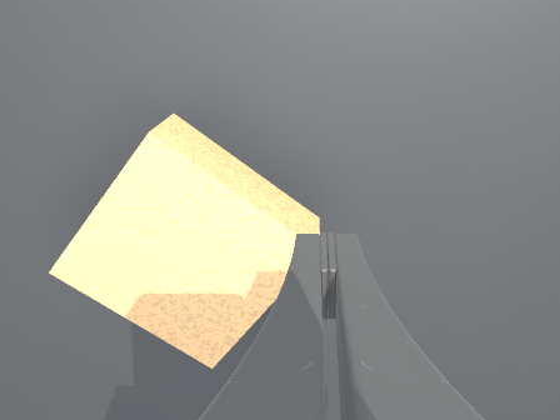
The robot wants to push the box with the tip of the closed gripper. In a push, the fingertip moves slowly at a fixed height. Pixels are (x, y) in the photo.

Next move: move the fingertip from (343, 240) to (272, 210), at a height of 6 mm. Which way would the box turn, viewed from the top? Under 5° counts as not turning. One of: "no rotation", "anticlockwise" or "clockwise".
anticlockwise
